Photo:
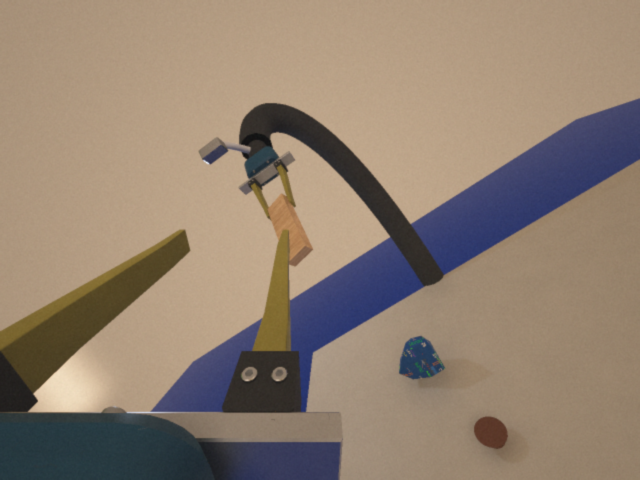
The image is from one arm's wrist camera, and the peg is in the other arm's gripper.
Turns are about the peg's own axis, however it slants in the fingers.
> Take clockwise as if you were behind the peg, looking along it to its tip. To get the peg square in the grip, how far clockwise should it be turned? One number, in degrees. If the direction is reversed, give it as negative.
-16
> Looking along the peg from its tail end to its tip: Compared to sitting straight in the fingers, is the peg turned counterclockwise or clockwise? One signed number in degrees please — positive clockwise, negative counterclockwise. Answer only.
+16
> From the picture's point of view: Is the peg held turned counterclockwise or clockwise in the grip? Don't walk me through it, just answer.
counterclockwise
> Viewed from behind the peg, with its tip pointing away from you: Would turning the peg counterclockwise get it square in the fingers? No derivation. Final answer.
yes
